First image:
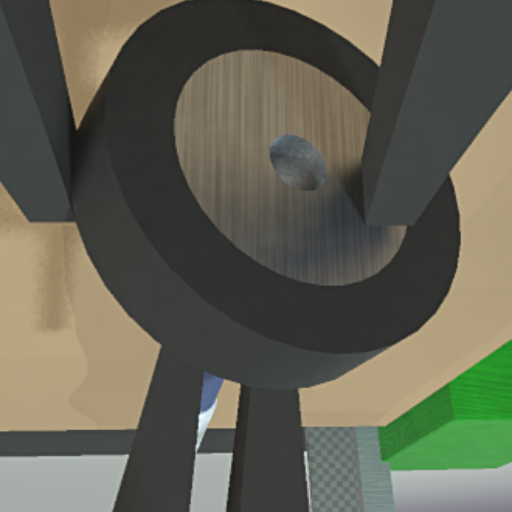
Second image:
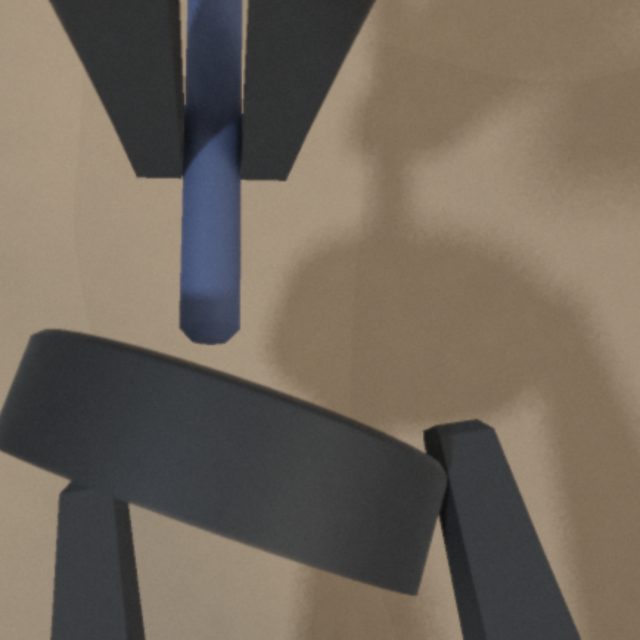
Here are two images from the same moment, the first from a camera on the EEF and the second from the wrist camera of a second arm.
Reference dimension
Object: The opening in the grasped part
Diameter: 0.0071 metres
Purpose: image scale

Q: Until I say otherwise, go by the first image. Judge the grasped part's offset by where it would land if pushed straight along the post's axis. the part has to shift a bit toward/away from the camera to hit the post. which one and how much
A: away, 4.0 mm
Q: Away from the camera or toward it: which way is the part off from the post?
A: toward
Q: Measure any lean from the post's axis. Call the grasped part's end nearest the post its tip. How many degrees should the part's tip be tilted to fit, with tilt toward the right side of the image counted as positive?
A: 17°
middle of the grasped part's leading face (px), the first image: (246, 215)
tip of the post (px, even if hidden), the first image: (260, 225)
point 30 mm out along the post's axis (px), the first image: (319, 64)
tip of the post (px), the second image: (209, 341)
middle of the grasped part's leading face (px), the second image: (235, 402)
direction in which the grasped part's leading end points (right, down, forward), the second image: [0.32, -0.92, 0.23]
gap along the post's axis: 7.1 mm
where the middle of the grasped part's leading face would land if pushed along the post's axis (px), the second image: (235, 336)
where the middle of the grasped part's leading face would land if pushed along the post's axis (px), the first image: (236, 245)
